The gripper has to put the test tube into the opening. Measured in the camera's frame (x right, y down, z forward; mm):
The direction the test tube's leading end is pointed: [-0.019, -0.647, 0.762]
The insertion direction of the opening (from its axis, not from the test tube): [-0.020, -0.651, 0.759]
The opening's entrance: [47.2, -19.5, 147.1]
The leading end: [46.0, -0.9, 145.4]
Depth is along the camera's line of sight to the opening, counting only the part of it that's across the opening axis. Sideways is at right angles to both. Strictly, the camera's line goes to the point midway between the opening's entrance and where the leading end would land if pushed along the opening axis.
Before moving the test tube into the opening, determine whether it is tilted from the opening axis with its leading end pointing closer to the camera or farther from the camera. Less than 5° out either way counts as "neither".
neither
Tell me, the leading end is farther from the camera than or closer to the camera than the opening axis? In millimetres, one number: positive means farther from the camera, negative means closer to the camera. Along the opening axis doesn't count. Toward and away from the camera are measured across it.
11
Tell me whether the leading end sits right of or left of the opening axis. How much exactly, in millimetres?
8 mm left
